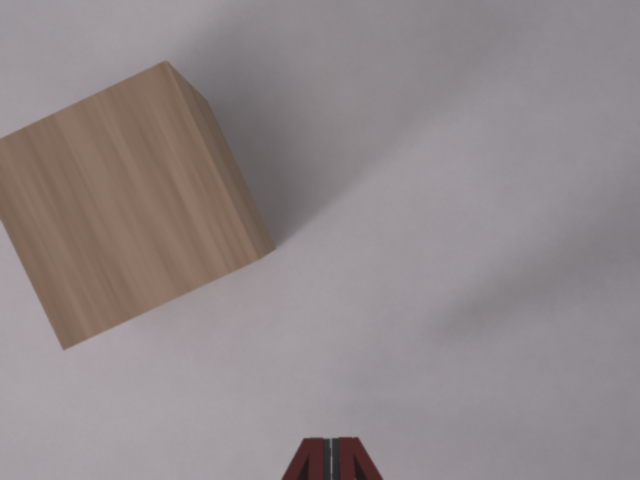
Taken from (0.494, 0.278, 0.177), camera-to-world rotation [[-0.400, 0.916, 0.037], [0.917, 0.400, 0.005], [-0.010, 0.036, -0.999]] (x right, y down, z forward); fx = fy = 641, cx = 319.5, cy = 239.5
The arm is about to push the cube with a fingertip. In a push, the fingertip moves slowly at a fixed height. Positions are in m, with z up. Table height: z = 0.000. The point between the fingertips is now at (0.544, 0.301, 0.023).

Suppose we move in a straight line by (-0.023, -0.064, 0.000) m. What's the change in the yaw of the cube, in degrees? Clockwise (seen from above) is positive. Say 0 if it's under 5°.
27

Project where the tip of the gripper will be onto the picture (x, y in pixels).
(124, 253)
